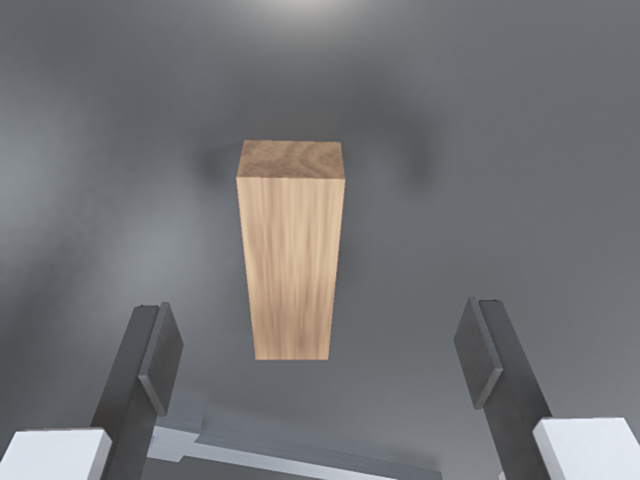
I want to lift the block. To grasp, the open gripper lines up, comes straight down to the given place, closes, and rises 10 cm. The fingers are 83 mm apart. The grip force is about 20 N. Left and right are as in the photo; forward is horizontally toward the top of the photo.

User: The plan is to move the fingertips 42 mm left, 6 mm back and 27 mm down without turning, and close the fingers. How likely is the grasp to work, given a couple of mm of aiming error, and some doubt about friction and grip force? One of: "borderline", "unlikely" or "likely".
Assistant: unlikely
